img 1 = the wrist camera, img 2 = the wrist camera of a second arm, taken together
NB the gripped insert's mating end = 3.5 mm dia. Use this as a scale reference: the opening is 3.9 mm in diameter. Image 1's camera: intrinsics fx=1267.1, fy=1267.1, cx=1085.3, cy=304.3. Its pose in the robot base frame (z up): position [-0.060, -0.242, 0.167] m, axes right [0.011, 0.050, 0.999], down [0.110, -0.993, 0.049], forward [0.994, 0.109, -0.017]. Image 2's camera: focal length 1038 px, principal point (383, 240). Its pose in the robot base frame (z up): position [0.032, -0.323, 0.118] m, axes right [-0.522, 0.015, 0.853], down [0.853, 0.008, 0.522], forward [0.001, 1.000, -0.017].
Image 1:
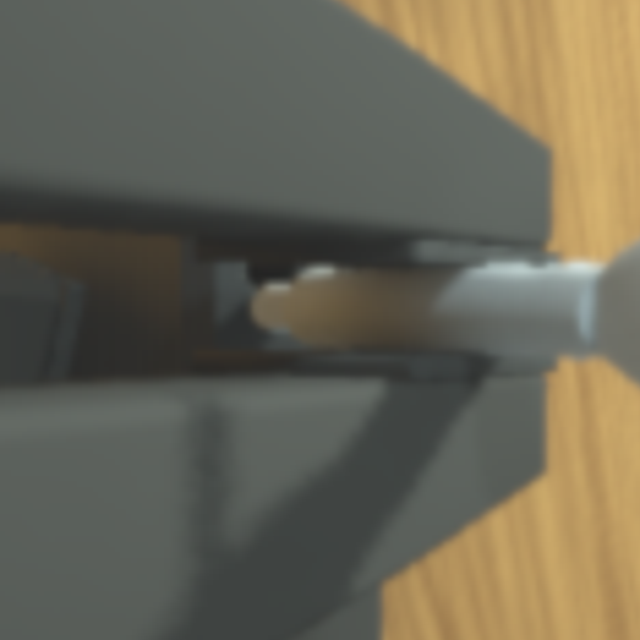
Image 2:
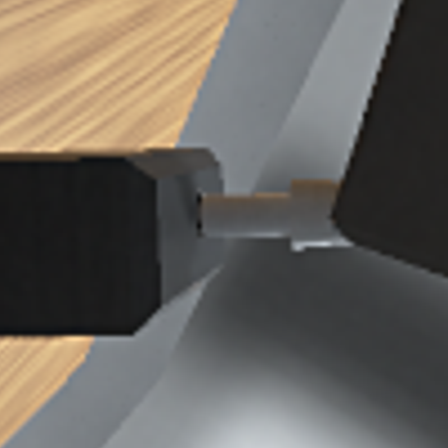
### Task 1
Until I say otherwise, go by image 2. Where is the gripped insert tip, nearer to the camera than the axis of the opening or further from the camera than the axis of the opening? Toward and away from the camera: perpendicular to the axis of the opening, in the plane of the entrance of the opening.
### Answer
nearer

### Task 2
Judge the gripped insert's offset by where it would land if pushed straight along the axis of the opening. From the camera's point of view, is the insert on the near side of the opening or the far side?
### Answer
The near side.

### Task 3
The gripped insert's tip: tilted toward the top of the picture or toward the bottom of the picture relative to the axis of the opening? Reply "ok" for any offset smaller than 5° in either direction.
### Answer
ok

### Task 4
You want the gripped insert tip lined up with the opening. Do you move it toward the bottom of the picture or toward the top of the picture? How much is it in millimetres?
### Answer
0 mm
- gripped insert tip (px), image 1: (276, 307)
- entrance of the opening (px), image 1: (273, 270)
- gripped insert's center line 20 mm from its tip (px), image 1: (413, 309)
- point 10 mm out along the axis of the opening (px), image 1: (337, 269)
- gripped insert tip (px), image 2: (204, 215)
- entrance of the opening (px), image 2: (201, 214)
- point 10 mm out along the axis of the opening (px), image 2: (314, 211)
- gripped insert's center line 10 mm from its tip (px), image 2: (320, 212)
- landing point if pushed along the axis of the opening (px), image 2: (194, 215)
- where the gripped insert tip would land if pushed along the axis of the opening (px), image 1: (271, 307)
